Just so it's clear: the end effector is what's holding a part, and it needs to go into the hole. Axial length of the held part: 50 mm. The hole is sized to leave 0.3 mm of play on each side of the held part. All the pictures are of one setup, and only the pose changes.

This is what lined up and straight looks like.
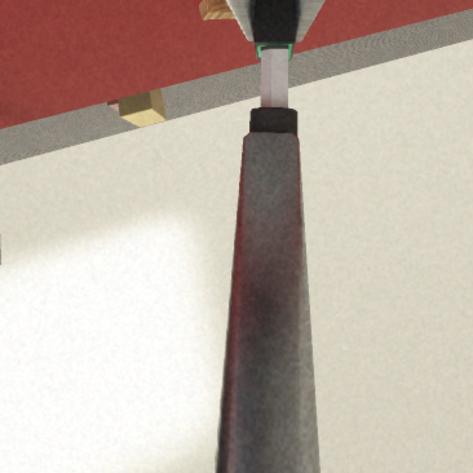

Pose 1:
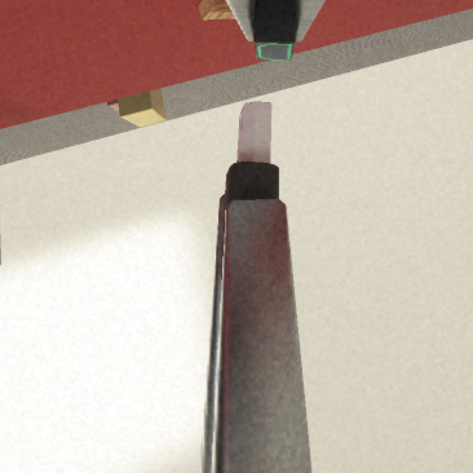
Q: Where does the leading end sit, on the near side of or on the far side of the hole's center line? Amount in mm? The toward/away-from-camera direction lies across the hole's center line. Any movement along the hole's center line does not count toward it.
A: Far side, 4.0 mm
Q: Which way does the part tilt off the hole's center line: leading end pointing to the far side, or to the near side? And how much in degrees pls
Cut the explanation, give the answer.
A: Far side, 11°
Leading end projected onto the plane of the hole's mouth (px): [255, 55]

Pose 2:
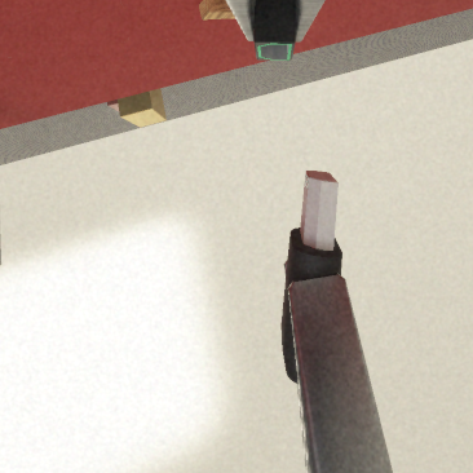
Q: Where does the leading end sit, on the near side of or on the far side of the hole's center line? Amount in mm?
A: Far side, 5.5 mm
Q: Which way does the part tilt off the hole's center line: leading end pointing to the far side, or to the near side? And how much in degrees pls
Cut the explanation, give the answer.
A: Near side, 7°
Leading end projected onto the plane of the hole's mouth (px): [317, 56]

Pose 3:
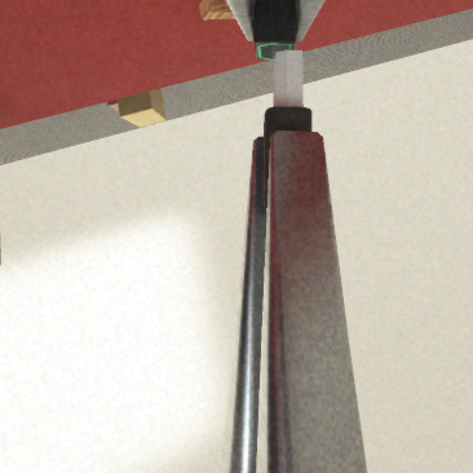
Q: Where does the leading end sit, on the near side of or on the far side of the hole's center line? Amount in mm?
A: Far side, 4.8 mm
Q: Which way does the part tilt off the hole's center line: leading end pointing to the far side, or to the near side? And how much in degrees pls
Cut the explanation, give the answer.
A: 0°
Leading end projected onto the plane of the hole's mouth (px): [286, 56]
